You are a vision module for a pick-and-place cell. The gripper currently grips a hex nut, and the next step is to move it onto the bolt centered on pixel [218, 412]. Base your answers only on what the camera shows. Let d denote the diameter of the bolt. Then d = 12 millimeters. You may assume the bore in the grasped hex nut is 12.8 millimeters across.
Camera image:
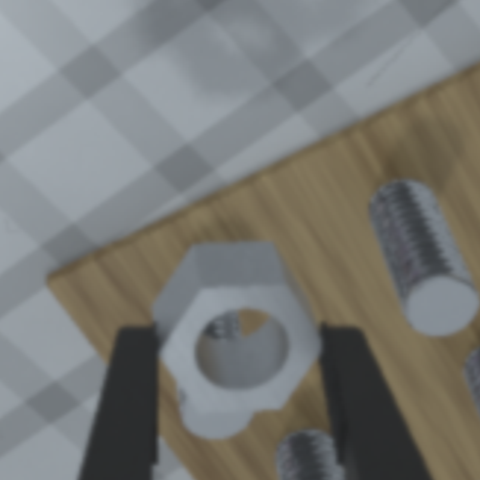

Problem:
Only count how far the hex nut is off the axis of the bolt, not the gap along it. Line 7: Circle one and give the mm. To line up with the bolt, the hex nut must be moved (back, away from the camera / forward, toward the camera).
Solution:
Back, away from the camera, 30 mm
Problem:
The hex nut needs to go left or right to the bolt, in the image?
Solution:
Left
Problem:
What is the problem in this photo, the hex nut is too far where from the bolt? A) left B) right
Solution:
B
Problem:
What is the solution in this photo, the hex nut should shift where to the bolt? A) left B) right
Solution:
A
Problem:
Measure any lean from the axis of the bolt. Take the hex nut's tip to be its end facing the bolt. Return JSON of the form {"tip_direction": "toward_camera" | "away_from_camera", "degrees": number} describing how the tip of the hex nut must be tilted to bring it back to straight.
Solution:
{"tip_direction": "toward_camera", "degrees": 6}
